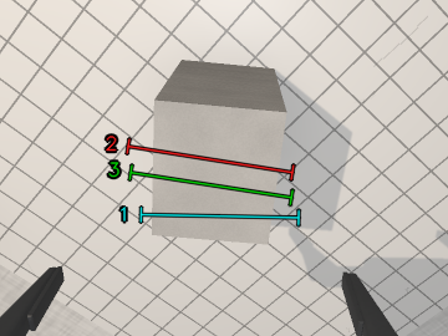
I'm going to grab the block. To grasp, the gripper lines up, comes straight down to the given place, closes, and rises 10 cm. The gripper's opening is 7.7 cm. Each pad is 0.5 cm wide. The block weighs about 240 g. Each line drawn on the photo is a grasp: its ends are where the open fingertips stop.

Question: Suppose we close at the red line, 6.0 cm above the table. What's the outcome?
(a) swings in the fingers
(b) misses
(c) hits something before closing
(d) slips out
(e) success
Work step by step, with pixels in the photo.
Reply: Open fingertips: [128, 146] and [292, 172]
Way in: clear.
The fingers overlap it by 1.7 cm from their tips.
Width at the pads: 5.3 cm
Once gripped, the pads press on it about 5° from head-on.
Weight: about 240 g
Center of mass: [220, 142], 0.1 cm horizontally from the middle of where it's gripped
The pads can hold that.
Answer: e
